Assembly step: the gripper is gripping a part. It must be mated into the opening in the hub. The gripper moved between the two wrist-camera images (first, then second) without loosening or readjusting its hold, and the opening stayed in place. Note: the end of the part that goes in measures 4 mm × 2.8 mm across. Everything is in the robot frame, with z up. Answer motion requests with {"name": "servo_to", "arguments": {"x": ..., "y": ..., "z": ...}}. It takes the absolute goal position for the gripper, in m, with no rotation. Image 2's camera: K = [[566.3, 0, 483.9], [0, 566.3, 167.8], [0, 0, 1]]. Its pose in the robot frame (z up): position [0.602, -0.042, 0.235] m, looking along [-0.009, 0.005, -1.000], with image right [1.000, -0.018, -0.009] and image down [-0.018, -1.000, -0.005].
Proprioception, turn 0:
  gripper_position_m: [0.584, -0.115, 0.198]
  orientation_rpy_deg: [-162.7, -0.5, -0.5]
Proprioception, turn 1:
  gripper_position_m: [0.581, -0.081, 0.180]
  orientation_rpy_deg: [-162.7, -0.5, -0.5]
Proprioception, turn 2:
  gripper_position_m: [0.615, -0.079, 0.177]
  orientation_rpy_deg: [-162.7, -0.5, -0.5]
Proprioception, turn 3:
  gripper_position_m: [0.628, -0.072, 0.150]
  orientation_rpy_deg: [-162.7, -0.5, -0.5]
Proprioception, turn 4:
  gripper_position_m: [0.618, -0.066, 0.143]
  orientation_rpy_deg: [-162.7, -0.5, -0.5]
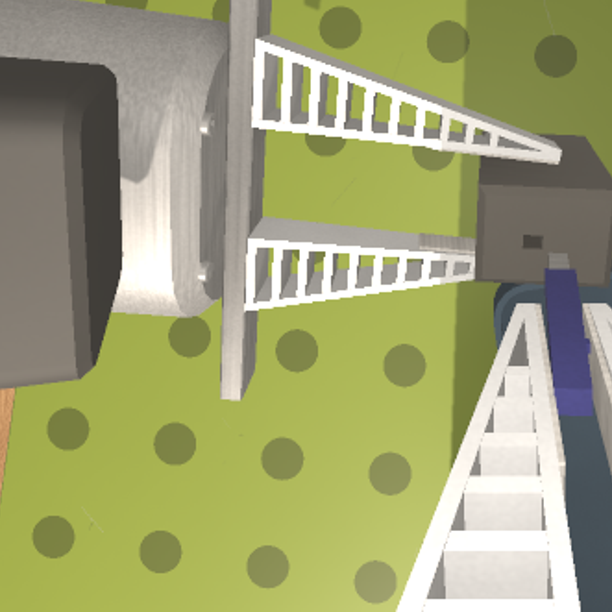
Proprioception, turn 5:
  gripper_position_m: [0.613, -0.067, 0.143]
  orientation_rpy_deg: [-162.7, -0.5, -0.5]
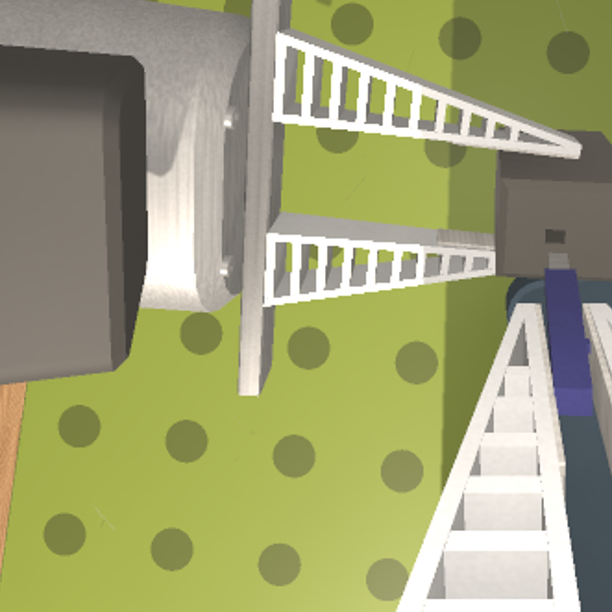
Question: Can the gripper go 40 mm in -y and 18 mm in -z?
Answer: {"name": "servo_to", "arguments": {"x": 0.613, "y": -0.107, "z": 0.125}}
